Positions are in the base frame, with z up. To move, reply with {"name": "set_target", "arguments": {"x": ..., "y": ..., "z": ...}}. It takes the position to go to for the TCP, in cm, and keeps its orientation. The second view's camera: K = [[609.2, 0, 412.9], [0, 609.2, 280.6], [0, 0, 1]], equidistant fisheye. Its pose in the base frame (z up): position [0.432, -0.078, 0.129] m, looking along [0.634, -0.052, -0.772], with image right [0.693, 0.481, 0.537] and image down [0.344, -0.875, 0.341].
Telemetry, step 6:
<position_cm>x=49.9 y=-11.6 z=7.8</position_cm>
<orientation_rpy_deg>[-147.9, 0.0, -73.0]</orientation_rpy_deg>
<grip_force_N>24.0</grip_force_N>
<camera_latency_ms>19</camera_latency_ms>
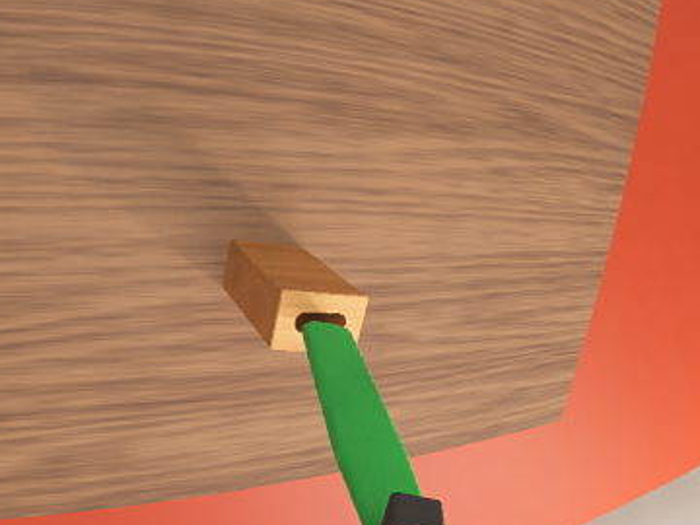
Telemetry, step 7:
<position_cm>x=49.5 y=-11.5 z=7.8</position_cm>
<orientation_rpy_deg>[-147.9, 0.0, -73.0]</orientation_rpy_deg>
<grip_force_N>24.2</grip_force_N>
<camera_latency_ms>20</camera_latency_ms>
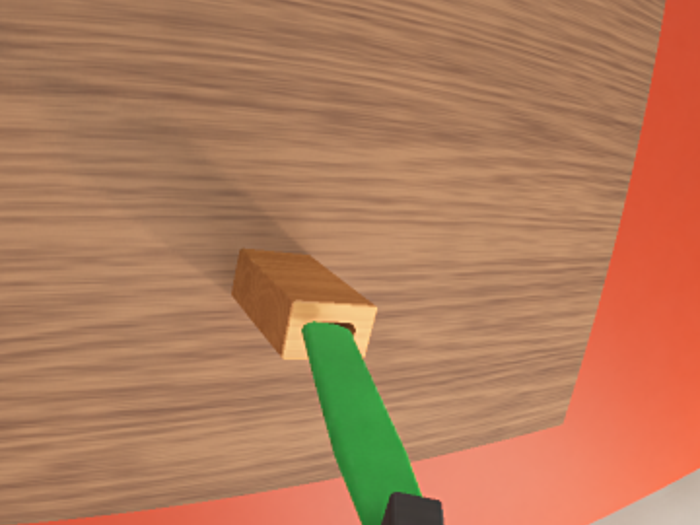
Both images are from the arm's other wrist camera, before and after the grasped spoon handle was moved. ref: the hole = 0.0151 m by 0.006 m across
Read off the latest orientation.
[-147.9, 0.0, -73.0]
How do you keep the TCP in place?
{"name": "set_target", "arguments": {"x": 49.5, "y": -11.5, "z": 7.8}}
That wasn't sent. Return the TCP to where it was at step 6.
{"name": "set_target", "arguments": {"x": 49.9, "y": -11.6, "z": 7.8}}
